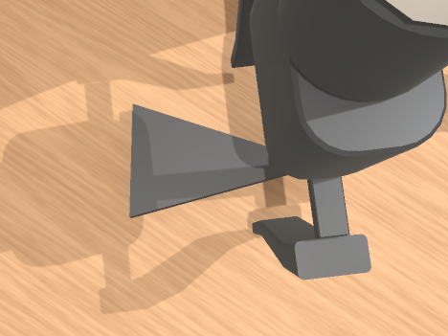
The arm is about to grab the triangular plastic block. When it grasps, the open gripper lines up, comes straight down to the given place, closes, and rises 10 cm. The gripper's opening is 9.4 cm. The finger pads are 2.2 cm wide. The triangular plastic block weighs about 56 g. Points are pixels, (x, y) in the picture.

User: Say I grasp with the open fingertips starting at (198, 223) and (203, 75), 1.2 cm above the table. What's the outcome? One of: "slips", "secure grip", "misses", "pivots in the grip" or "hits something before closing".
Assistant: secure grip
